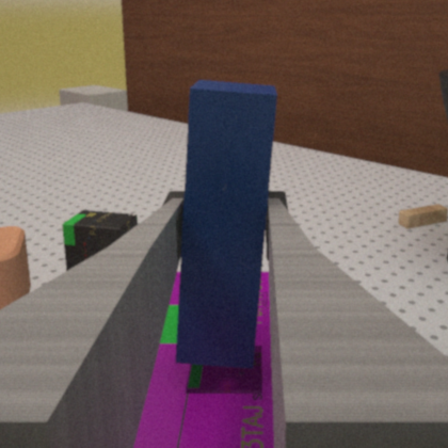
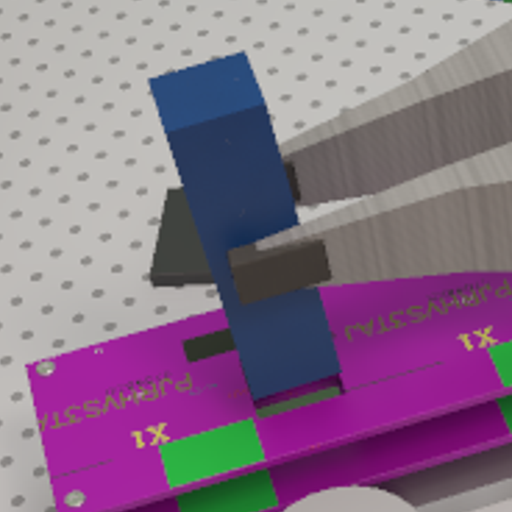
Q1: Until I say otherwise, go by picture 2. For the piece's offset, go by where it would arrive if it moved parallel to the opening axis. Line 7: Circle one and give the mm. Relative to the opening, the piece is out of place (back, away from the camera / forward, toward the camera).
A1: Forward, toward the camera, 2.8 mm
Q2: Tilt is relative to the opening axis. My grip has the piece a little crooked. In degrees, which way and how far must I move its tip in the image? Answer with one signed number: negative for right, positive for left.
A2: 1.7°
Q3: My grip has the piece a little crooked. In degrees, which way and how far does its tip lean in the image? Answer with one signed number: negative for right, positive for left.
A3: -1.7°
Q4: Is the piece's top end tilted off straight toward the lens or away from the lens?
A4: Away from the lens, 4.5 degrees.
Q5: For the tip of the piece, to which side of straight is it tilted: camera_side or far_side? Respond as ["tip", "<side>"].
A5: ["tip", "camera_side"]
